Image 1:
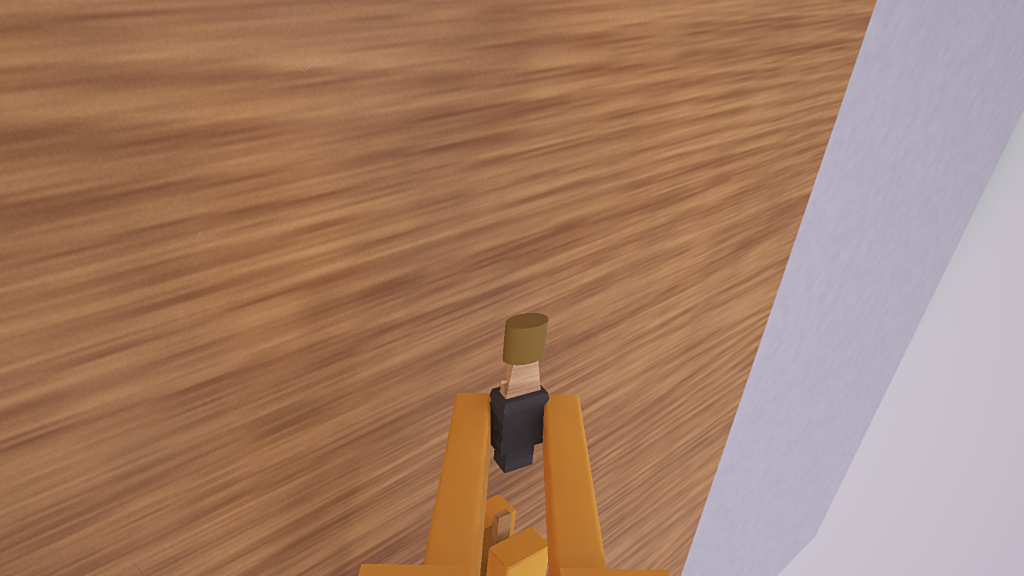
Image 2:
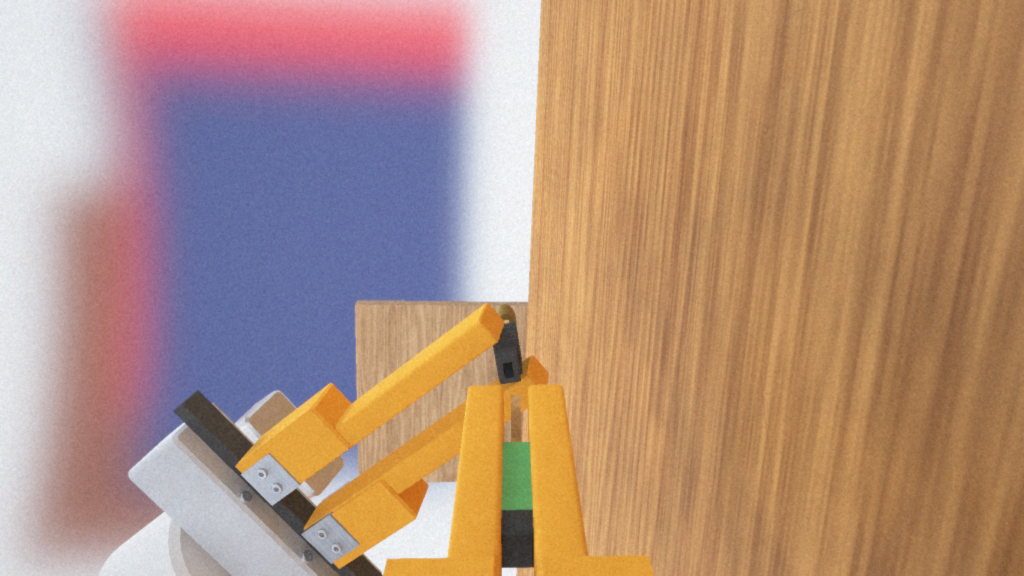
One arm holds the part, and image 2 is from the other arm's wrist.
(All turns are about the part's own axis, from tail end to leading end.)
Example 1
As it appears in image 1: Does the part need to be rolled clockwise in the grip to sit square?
Yes
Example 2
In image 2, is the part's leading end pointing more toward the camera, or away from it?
Toward
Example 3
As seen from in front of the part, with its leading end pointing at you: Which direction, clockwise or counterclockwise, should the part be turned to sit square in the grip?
Counterclockwise
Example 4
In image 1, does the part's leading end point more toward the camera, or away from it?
Away
